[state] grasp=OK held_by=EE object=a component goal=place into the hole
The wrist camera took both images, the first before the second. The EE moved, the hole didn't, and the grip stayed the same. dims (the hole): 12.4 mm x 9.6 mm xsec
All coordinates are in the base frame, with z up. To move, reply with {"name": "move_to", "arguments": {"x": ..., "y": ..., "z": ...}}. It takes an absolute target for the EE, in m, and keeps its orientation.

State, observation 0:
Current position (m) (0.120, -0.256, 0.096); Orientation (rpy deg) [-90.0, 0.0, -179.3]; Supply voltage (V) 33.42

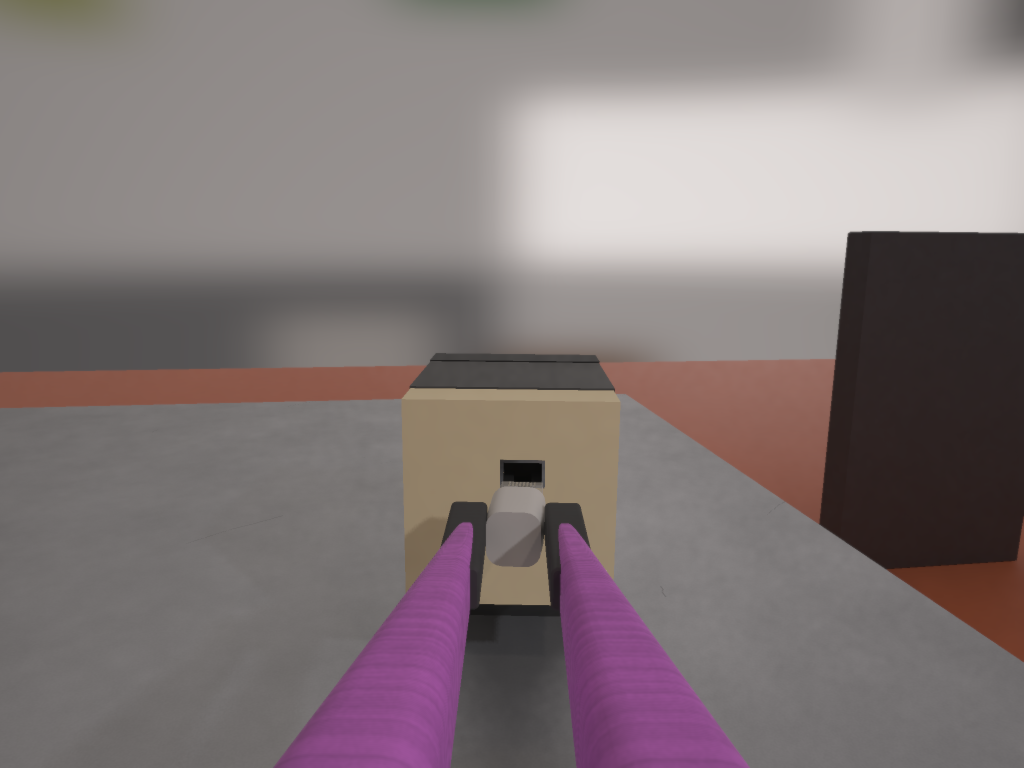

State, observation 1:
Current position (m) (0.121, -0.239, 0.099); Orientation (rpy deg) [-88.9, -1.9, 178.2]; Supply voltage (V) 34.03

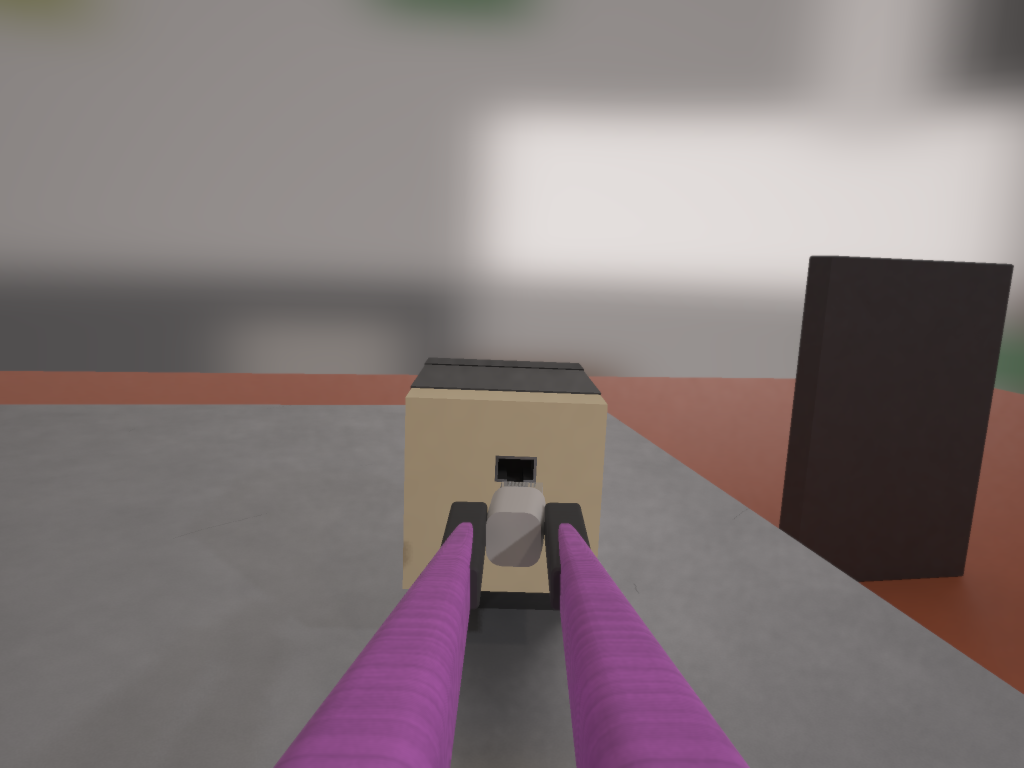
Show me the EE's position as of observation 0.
(0.120, -0.256, 0.096)
